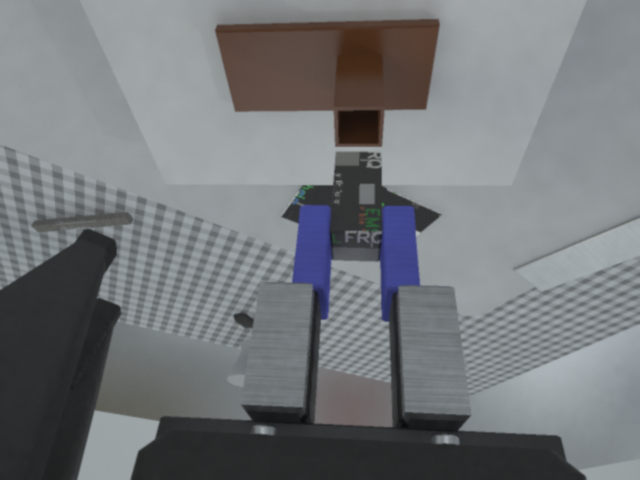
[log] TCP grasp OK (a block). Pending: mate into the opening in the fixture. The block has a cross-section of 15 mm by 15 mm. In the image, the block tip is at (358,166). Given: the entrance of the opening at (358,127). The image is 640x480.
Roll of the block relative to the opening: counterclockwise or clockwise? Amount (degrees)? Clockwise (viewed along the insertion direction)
0 degrees

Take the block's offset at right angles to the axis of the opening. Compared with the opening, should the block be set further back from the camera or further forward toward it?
Further back

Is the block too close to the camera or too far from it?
Too close

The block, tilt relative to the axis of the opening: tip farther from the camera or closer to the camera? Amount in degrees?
1 degree closer

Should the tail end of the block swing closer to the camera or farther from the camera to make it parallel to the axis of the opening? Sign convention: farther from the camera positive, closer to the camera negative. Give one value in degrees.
-1
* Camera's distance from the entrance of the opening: 17.3 cm
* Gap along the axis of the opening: 25.1 mm
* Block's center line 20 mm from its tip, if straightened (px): (357,210)
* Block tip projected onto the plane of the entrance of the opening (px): (358,120)
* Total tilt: 2 degrees
